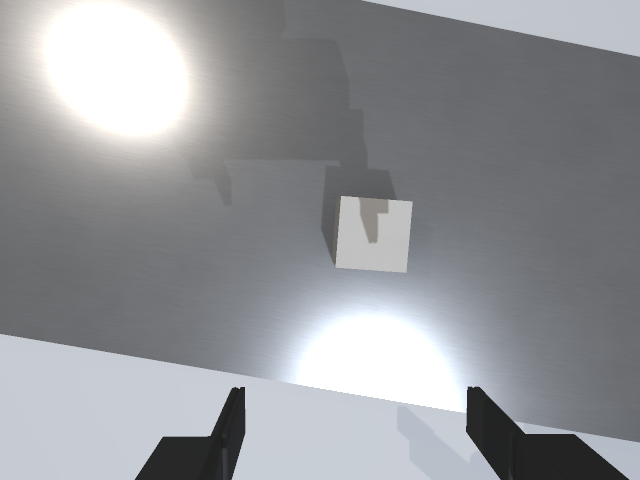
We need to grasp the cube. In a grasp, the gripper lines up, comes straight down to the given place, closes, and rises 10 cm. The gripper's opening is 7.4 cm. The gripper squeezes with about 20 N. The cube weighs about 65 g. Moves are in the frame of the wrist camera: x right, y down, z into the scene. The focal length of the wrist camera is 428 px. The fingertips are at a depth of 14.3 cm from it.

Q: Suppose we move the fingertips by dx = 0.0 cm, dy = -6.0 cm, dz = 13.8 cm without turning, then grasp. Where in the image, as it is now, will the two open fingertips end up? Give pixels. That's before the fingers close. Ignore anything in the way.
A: (281, 235) and (394, 235)

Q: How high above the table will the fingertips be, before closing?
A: 0.9 cm

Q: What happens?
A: A finger hits the cube on the way in.

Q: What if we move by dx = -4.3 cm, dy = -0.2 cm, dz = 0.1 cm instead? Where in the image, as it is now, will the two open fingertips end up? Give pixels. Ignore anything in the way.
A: (116, 401) and (337, 400)

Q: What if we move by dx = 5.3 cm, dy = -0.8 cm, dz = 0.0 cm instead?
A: (404, 387) and (623, 386)

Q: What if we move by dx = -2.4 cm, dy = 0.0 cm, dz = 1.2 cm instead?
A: (183, 396) and (388, 396)

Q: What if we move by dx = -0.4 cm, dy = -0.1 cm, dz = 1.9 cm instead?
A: (244, 387) and (439, 387)
